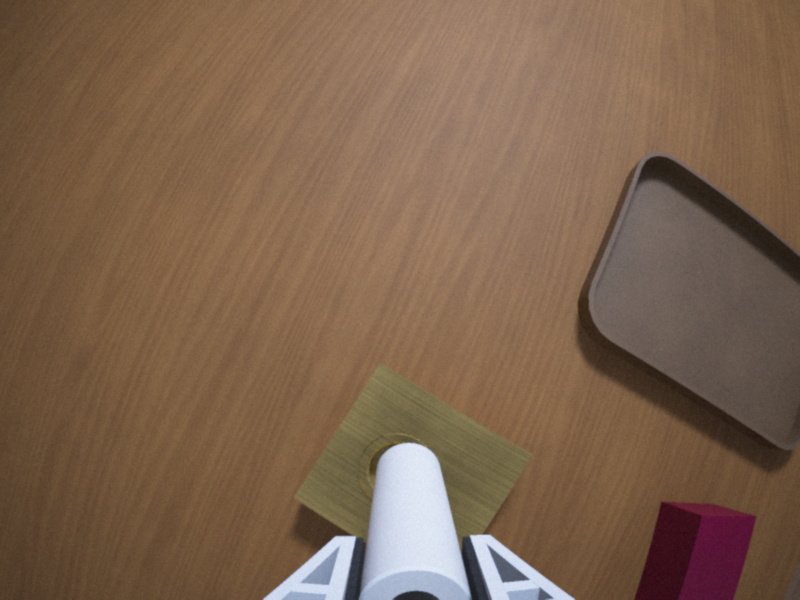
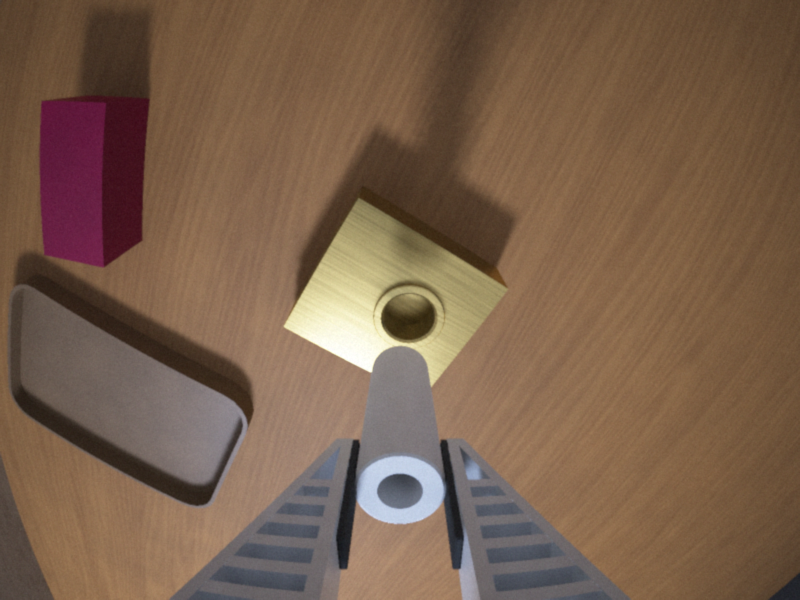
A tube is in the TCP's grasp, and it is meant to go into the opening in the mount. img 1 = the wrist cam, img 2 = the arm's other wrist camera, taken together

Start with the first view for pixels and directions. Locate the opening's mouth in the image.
[396, 471]

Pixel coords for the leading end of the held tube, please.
[408, 473]

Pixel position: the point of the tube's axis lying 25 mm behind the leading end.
[410, 508]

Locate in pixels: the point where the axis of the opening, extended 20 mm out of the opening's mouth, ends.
[396, 480]

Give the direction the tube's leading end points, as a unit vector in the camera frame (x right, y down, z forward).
[0.00, 0.00, 1.00]

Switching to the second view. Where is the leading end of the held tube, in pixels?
[400, 372]

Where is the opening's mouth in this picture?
[409, 318]

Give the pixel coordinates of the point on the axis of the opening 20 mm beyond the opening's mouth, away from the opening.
[410, 344]

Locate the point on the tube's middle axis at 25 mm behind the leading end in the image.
[400, 403]

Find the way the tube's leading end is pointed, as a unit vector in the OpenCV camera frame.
[0.00, -0.23, 0.97]

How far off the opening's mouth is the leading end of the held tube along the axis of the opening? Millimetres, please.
31.4 mm

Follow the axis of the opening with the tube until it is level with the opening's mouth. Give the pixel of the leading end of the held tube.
[399, 328]

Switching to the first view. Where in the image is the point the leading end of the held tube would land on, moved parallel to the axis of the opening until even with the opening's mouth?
[407, 459]

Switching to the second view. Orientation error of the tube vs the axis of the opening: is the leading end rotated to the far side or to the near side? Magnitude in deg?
Far side, 12.1 degrees

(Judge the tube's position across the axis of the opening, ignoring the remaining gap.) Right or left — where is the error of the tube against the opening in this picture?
Left

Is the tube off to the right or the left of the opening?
It's off to the left.

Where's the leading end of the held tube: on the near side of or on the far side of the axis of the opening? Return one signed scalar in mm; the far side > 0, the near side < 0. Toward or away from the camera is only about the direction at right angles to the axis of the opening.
+4.5

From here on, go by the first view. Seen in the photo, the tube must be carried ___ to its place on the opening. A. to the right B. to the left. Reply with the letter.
B

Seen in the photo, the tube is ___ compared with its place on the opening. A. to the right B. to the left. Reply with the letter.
A

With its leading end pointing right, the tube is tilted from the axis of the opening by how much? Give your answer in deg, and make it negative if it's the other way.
-0.5
